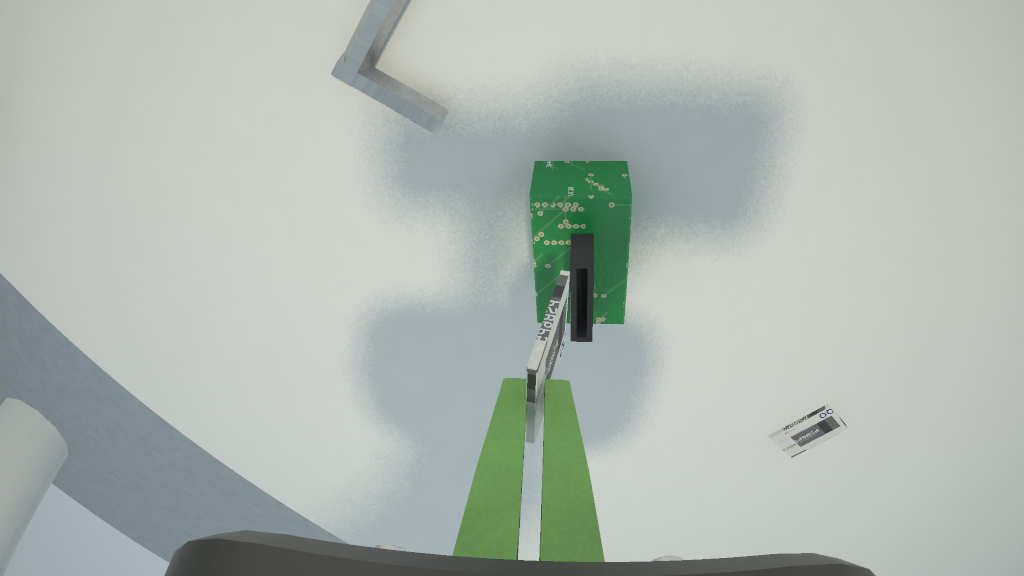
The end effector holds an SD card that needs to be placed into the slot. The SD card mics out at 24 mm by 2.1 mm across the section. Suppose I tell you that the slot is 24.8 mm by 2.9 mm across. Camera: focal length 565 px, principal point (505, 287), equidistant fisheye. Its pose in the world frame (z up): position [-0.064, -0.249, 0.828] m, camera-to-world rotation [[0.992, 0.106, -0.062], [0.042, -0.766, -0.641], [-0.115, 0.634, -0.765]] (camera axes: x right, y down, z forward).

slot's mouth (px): (581, 304)
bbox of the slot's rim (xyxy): [576, 268, 587, 337]
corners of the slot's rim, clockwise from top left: (576, 268), (587, 268), (586, 337), (576, 337)
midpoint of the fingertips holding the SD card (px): (536, 384)
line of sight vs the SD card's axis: 41 deg
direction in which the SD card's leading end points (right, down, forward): [0.28, -0.59, 0.76]
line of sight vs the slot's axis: 41 deg
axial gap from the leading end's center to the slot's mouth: 13.0 mm
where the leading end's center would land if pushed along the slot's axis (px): (565, 277)
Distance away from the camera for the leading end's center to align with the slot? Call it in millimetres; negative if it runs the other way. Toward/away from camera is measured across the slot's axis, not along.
9.4
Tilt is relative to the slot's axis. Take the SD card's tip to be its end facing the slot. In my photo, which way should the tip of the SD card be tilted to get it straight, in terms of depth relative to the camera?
Toward the camera
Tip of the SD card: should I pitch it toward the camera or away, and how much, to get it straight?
Toward, 2°
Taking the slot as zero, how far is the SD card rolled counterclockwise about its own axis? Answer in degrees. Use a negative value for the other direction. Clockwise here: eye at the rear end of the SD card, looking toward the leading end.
-3
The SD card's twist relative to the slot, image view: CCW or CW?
CW
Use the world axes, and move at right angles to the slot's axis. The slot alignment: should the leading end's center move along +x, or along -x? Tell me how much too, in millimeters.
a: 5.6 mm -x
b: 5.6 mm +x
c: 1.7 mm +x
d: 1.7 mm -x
b
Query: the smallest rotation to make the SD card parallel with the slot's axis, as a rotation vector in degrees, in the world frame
[1, 10, 0]
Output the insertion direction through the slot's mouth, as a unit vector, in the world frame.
[0.00, 0.00, -1.00]
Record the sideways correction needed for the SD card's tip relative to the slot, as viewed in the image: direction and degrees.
Left, 9°
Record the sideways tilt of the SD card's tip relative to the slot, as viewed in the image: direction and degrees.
Right, 9°
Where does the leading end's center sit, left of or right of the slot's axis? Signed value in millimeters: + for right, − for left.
-4.8
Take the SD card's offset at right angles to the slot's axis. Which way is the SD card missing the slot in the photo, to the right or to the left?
It's missing it to the left.
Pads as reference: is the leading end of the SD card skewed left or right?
right
